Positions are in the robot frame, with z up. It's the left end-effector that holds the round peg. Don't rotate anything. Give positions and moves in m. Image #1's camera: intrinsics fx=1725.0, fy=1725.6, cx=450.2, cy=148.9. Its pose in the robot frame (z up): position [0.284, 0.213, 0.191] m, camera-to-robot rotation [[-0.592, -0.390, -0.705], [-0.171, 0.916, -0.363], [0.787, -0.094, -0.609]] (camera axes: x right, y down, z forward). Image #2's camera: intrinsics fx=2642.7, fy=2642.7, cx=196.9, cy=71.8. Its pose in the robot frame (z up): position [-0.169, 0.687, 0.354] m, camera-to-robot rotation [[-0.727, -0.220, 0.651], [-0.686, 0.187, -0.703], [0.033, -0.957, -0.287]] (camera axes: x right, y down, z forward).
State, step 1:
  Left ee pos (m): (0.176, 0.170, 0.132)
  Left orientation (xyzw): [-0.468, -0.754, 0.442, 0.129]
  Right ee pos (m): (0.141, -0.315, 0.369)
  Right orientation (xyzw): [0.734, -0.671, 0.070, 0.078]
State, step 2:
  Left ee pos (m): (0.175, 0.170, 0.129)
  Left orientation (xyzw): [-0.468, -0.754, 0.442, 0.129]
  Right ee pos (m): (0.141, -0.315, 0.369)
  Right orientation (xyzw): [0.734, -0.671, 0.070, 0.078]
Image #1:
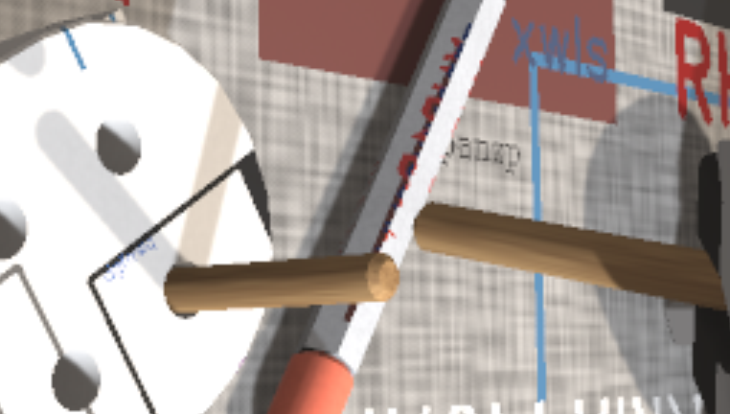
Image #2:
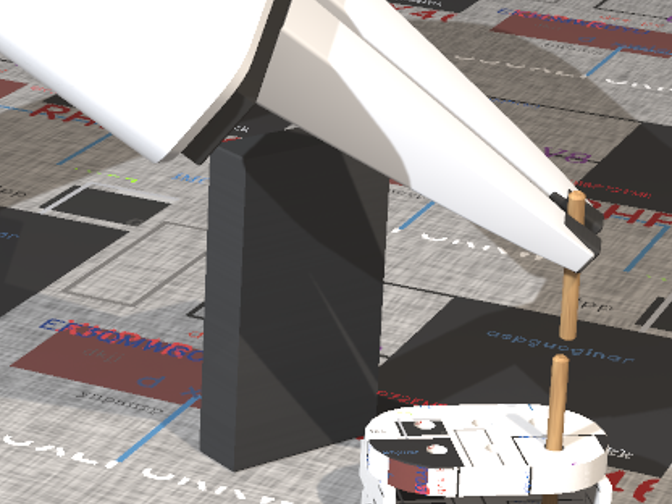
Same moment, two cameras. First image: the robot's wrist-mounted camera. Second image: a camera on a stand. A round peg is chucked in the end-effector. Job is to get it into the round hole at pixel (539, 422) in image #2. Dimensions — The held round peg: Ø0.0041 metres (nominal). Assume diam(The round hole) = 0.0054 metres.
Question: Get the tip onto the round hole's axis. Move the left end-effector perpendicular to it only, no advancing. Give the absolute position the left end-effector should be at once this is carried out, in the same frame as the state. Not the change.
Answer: (0.186, 0.164, 0.129)

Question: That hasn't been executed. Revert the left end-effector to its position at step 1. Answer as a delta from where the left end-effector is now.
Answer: (0.001, 0.000, 0.003)

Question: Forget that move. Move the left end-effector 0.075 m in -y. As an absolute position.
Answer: (0.175, 0.095, 0.129)
